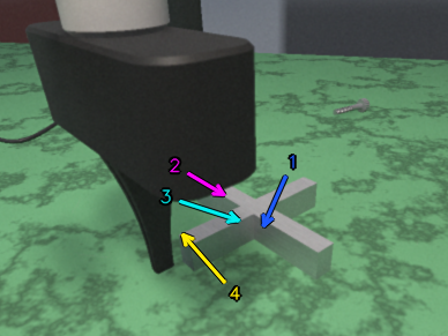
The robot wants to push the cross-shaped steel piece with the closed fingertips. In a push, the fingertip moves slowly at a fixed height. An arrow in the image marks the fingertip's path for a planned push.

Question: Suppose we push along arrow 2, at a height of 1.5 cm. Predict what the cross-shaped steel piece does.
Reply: It slides along with almost no turn.
